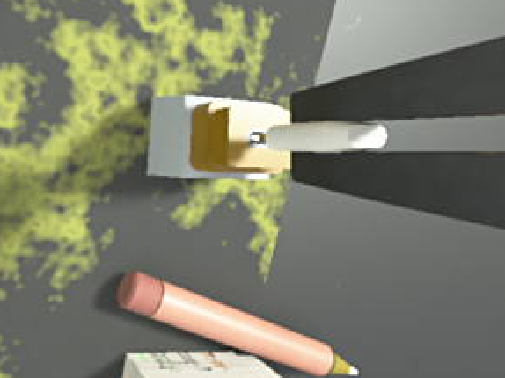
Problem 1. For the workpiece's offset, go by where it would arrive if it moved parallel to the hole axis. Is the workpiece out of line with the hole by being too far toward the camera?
Yes
